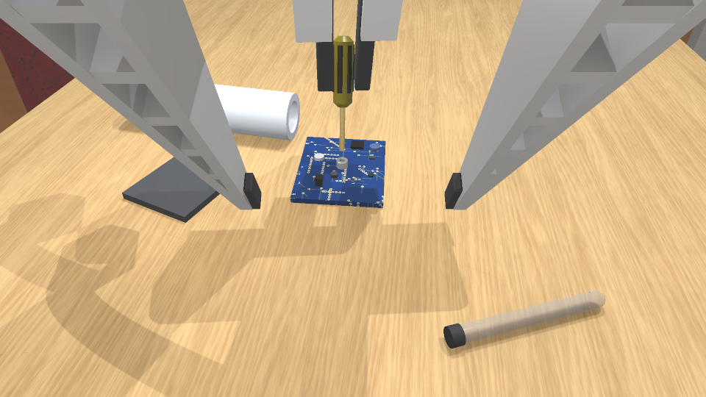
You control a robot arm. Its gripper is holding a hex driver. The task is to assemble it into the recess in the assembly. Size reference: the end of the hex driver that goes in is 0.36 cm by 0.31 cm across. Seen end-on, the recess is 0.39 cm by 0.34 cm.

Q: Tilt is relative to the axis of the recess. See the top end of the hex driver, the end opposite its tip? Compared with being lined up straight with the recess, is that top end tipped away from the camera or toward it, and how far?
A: Away from the camera, 15 degrees.
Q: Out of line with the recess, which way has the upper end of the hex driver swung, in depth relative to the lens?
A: Away from the lens
